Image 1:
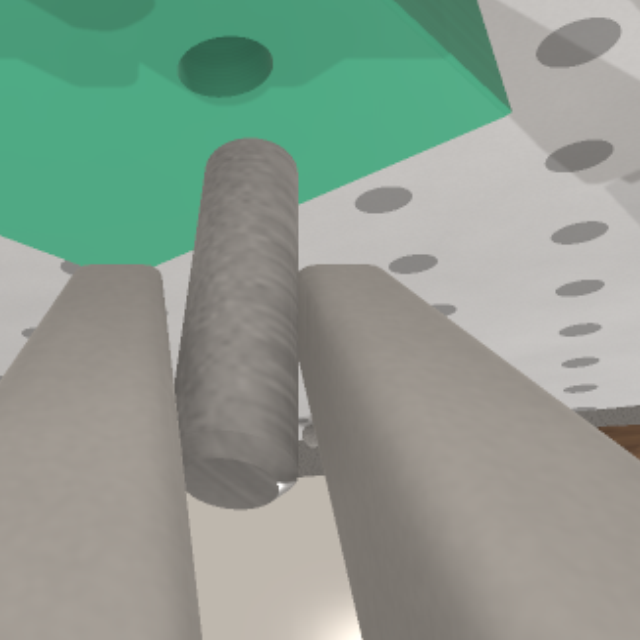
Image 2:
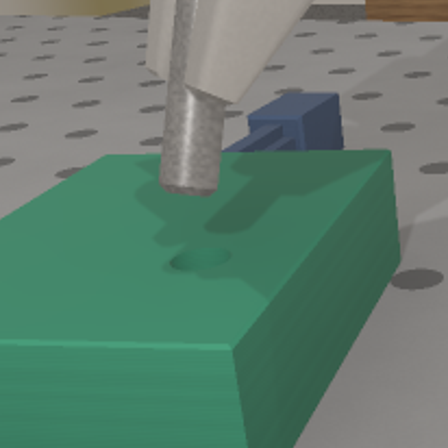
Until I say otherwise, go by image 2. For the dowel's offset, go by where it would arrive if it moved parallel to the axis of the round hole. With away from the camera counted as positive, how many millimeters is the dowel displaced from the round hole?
-2.1 mm

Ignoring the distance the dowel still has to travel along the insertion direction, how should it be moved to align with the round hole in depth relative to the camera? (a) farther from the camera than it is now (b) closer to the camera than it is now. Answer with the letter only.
a

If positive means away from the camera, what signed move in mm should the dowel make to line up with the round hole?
+2.1 mm

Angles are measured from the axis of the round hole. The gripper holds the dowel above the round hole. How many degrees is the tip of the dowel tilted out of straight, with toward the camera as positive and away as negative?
+15°

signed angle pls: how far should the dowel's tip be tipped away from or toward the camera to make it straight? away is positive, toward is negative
+15°

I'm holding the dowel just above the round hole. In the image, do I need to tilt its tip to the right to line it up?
Yes

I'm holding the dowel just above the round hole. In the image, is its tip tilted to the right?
No

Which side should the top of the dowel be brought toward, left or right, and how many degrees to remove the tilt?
Left, 15°
